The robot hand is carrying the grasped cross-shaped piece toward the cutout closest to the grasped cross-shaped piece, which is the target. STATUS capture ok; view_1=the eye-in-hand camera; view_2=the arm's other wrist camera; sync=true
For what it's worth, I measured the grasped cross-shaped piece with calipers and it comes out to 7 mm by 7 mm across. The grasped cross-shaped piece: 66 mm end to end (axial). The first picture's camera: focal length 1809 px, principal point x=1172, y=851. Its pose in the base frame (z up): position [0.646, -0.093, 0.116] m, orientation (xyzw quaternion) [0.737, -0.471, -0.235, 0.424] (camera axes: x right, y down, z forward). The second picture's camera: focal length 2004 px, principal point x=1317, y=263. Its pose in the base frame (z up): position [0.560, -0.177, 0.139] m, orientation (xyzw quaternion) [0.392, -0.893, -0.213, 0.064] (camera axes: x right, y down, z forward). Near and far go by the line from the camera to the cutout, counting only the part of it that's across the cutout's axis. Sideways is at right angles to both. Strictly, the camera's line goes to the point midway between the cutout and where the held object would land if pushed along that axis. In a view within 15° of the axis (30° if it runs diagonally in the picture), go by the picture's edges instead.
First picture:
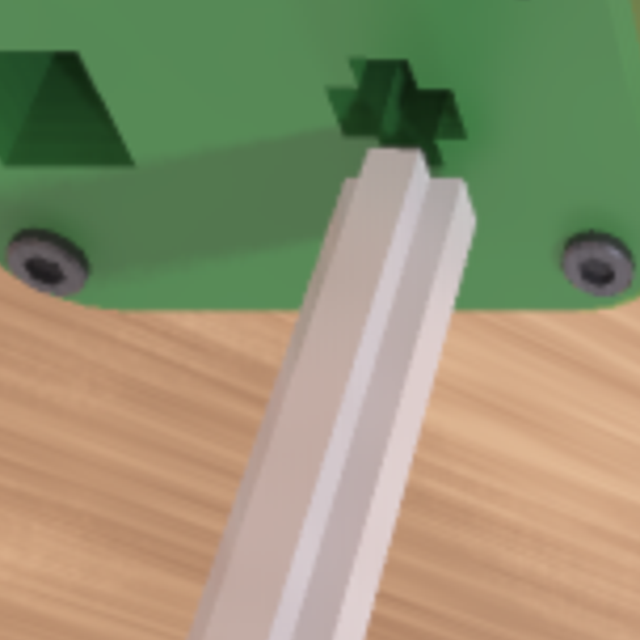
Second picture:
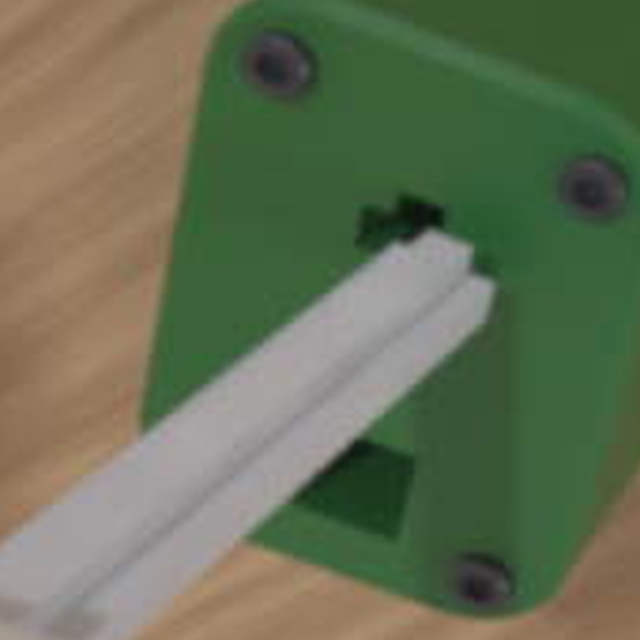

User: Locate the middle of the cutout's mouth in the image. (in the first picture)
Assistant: x=397, y=113
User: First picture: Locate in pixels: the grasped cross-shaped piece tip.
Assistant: x=411, y=200
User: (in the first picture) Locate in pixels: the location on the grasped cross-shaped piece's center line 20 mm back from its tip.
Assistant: x=344, y=419
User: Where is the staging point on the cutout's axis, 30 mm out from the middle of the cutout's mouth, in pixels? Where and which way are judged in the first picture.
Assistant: x=298, y=476
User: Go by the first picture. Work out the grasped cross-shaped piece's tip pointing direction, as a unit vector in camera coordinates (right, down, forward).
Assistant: [-0.06, -0.81, 0.58]
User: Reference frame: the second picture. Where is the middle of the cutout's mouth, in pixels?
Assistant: x=411, y=244
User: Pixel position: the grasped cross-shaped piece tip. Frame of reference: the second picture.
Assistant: x=440, y=281
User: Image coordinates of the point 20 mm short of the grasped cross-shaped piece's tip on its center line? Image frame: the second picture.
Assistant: x=270, y=423
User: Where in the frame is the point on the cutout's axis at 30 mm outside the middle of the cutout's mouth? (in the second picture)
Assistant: x=164, y=471
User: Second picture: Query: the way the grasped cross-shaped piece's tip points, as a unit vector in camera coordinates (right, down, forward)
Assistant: [0.11, -0.41, 0.91]
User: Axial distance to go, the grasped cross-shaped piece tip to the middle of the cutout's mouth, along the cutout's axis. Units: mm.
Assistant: 3 mm
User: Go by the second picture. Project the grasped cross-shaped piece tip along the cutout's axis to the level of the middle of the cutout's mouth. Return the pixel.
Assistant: x=463, y=259
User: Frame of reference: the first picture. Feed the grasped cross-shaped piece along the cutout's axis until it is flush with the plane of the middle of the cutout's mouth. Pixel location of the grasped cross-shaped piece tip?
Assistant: x=421, y=164
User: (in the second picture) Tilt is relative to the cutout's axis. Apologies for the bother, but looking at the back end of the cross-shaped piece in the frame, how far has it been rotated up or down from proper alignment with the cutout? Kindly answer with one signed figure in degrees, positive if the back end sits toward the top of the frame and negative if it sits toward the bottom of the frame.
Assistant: +3.0°
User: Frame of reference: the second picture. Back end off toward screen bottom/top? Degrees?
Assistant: Toward screen top, 3.0°
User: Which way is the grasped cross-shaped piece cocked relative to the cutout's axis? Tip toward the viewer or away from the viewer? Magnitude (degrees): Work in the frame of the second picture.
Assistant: Toward, 1.4°
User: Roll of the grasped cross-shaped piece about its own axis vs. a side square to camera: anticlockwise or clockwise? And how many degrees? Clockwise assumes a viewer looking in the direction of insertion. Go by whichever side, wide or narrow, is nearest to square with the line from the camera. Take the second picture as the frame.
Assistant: Anticlockwise, 28.7°
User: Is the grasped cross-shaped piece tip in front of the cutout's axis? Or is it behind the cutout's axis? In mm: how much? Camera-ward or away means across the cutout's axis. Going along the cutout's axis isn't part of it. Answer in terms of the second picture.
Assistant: In front, 2 mm
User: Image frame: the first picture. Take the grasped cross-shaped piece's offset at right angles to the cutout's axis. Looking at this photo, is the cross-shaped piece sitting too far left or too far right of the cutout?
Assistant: It's sitting too far right.
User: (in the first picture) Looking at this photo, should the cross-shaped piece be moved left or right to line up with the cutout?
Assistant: It should be moved left.
